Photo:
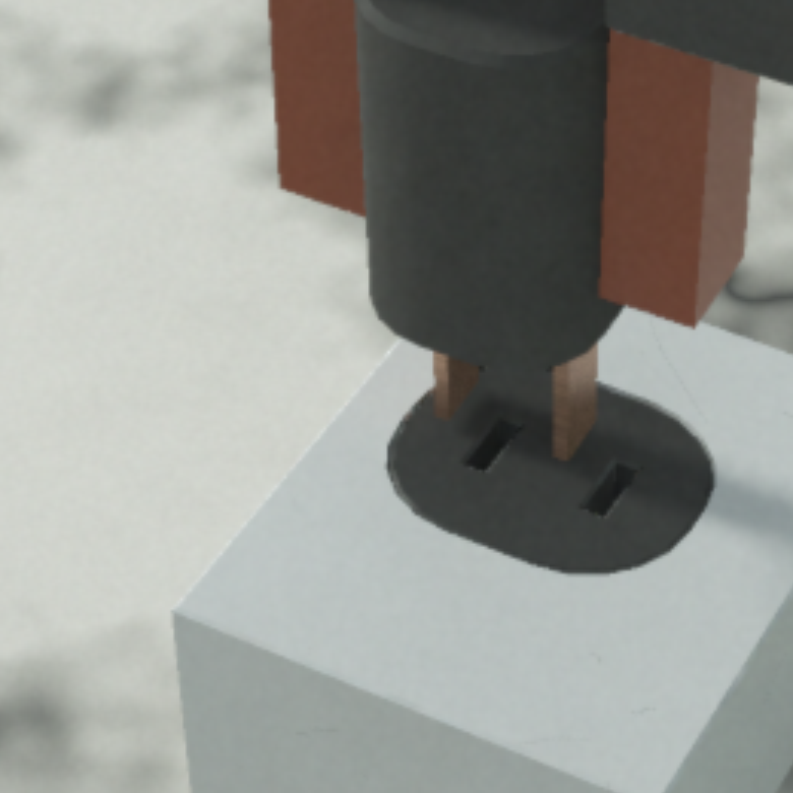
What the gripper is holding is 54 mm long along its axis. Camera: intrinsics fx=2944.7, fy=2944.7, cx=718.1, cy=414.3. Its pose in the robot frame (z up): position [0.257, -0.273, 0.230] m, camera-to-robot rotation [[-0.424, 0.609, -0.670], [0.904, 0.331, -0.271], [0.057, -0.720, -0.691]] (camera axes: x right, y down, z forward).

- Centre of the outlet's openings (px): [551, 464]
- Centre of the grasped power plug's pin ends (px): [515, 421]
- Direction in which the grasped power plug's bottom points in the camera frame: [-0.04, 0.72, 0.69]
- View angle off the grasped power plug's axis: 46°
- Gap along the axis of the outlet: 1 mm
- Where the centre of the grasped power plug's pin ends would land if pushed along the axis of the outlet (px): [515, 428]
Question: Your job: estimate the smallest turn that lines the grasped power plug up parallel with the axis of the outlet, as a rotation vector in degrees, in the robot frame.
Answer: [-1, 0, 0]
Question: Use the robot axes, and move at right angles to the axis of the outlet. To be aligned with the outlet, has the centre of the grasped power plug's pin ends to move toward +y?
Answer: Yes
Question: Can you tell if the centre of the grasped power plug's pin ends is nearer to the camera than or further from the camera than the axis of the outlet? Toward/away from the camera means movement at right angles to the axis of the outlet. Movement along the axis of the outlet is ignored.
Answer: Further
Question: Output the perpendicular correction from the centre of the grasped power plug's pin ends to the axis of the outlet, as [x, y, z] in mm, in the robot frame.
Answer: [2.8, 5.3, 0.0]
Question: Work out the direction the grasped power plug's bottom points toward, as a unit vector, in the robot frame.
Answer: [0.00, 0.01, -1.00]
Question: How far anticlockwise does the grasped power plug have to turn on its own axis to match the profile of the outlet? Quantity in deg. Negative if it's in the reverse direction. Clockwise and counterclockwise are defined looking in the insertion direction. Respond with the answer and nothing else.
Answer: -1
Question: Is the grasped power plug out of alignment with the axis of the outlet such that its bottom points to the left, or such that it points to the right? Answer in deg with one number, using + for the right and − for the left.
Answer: 1
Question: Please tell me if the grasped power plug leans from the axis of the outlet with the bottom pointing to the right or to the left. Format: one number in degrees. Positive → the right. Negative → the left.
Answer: 1
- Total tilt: 1°
